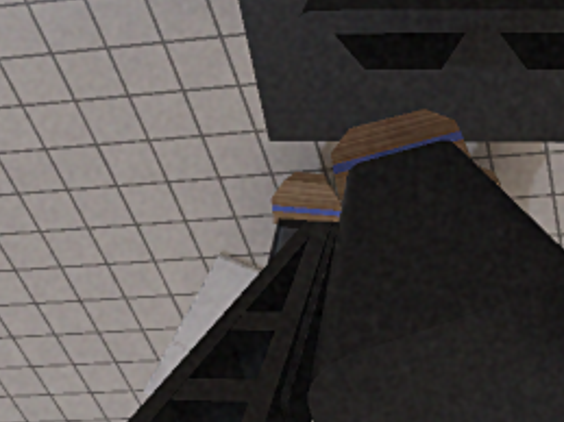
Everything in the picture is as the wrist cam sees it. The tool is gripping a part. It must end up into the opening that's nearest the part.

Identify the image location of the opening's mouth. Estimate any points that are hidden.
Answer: (401, 51)

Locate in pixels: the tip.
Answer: (389, 127)

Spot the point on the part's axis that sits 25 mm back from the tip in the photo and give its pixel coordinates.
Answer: (419, 225)

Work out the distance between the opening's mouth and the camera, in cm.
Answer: 15.1 cm

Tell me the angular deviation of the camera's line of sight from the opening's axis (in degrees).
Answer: 36.3

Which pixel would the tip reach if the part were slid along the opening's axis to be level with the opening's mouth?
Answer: (400, 79)

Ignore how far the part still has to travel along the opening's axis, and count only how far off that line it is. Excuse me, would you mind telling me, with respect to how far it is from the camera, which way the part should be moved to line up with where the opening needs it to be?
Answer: Nearer the camera

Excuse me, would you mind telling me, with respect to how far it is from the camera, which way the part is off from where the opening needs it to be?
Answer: Too far from the camera

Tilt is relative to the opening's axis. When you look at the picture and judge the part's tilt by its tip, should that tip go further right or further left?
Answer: The tip should go further right.

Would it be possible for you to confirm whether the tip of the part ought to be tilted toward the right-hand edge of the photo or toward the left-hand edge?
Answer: It ought to be tilted toward the right-hand edge.

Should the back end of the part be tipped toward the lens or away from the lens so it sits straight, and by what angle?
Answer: Away from the lens, 7.6°

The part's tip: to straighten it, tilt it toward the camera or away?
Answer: Toward, by 7.6°.

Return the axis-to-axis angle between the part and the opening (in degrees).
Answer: 20.7
